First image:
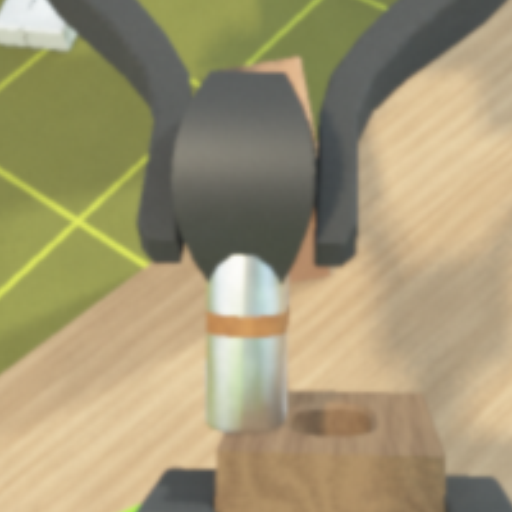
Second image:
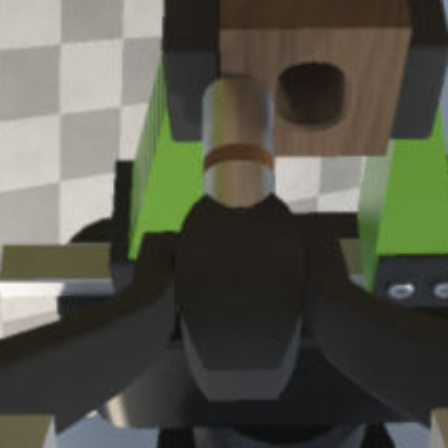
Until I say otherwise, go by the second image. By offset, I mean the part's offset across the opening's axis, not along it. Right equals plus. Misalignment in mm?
-9.2 mm
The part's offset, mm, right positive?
-9.2 mm
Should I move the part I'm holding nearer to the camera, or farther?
I should move it nearer.
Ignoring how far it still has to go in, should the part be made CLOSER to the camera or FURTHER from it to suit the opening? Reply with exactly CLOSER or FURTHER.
CLOSER
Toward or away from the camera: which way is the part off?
Away from the camera
